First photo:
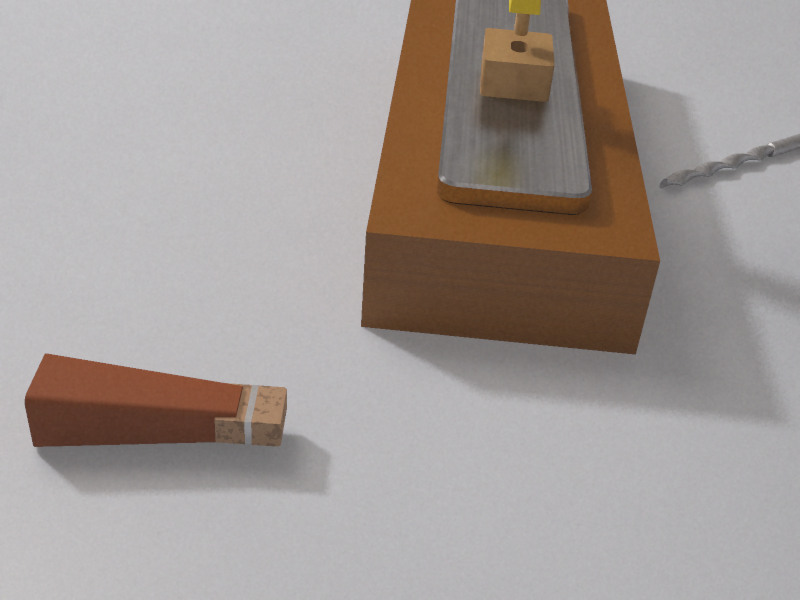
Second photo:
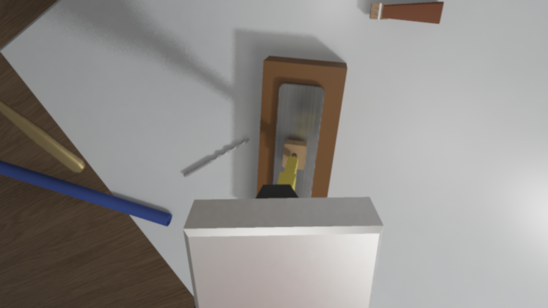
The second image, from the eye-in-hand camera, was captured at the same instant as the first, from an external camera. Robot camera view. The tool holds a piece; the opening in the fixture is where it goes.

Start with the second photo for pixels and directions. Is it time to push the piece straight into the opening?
Yes. It's lined up and straight, so push it straight in.
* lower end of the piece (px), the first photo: (520, 31)
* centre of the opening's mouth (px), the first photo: (519, 46)
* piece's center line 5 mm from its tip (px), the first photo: (524, 6)
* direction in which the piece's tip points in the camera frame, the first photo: [-0.06, 0.79, 0.61]
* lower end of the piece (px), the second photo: (293, 159)
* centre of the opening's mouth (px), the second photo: (294, 157)
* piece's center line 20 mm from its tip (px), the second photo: (289, 174)
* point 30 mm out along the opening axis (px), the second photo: (287, 180)
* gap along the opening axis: 3.1 mm
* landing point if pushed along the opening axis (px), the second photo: (294, 157)
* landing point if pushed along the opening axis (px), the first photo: (518, 46)
